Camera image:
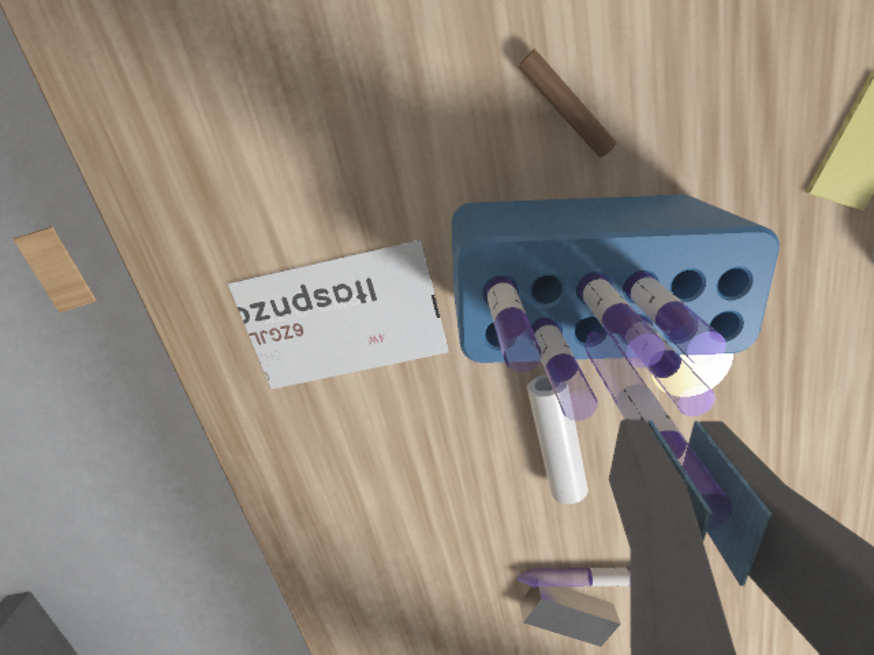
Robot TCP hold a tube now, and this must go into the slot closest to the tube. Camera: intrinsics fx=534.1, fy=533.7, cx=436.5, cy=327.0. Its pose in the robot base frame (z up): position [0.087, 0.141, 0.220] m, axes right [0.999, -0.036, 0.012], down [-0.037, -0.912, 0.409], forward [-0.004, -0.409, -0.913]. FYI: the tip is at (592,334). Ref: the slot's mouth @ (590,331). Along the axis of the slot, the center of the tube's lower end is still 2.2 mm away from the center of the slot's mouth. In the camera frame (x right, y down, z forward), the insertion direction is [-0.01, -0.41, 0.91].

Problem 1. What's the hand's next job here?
It's lined up and straight, so slide it straight in.

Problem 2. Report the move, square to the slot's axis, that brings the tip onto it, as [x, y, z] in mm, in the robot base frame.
[-0.1, 0.1, 0.0]

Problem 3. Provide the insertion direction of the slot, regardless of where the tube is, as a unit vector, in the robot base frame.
[0.00, 0.00, -1.00]

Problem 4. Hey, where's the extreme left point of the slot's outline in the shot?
(575,331)

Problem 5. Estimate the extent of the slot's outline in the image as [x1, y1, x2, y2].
[575, 317, 605, 344]

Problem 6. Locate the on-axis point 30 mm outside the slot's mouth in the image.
(619,375)

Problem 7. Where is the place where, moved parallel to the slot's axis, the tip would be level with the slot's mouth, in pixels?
(590,331)
